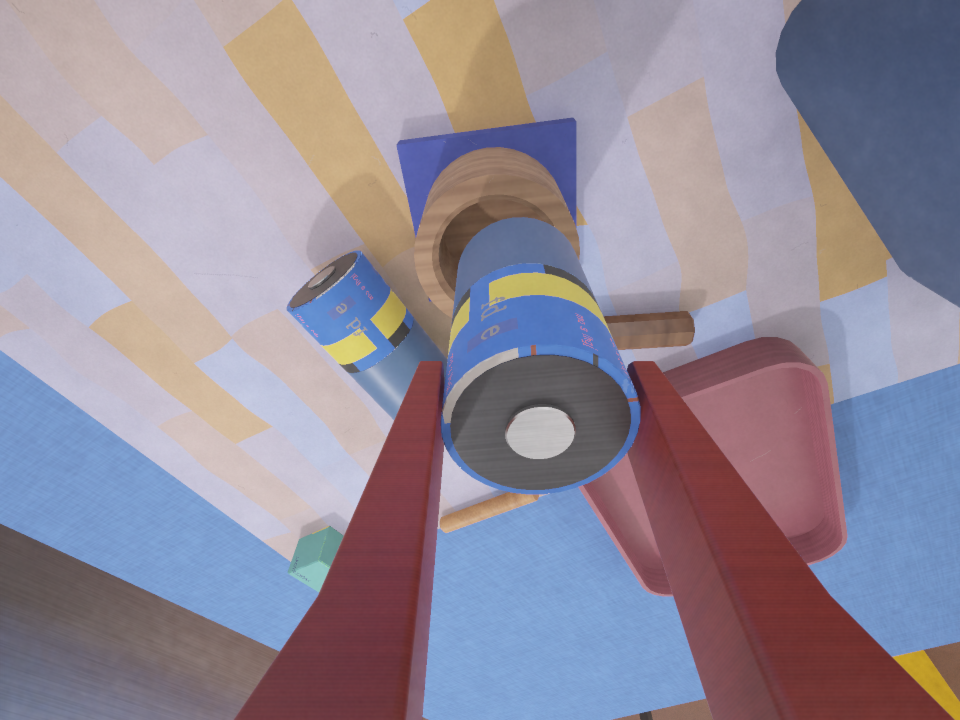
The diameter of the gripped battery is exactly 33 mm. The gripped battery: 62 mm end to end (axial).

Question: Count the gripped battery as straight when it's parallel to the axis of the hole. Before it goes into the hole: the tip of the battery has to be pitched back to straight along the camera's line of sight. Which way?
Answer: Toward the lens
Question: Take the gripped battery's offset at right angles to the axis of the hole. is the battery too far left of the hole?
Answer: no
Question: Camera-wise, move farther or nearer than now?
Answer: Nearer
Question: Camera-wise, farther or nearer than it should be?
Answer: Farther
